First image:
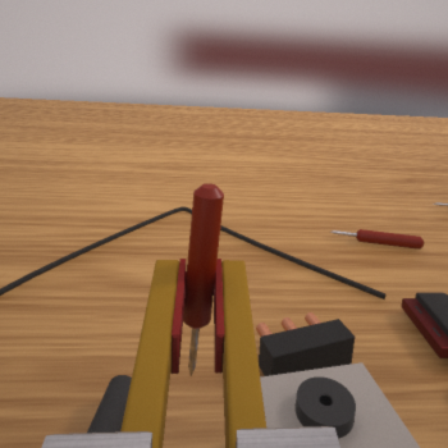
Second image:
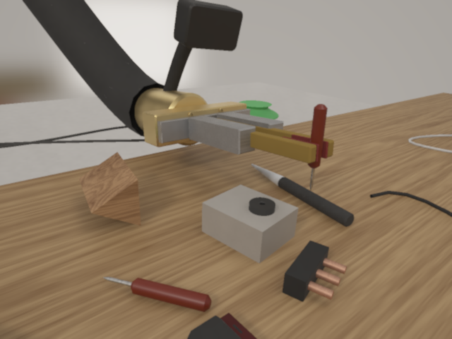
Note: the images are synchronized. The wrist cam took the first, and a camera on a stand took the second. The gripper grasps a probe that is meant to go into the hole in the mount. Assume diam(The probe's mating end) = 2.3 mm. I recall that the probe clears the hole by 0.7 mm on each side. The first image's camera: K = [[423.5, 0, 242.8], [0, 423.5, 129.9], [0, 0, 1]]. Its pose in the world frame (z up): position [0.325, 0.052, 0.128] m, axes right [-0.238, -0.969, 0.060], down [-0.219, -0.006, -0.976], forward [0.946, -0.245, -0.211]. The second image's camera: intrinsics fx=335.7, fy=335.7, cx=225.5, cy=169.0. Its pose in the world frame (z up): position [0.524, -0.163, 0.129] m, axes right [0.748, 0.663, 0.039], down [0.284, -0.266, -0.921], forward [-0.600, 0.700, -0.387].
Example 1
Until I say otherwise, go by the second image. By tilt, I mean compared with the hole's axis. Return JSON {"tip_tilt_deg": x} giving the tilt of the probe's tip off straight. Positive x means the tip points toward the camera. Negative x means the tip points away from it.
{"tip_tilt_deg": -2}
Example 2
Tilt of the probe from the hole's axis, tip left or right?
Right
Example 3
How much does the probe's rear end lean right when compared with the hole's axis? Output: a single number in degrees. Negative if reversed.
-2
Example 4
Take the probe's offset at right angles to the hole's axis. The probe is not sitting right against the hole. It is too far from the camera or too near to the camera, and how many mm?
Too far from the camera, by 26.1 mm.
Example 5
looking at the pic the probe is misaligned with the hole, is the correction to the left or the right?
to the left
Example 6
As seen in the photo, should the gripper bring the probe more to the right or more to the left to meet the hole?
It should bring it more to the left.
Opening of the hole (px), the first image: [325, 399]
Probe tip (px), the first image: [191, 376]
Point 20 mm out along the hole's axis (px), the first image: [333, 339]
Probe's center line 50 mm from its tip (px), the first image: [206, 221]
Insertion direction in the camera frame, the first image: [-0.06, 0.98, 0.21]
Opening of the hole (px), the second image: [262, 203]
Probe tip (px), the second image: [310, 190]
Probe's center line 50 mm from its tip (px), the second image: [319, 120]
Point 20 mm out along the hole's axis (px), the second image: [264, 174]
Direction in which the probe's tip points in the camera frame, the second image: [0.00, 0.91, 0.42]
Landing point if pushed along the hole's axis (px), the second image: [310, 192]
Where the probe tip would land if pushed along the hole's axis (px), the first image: [190, 379]
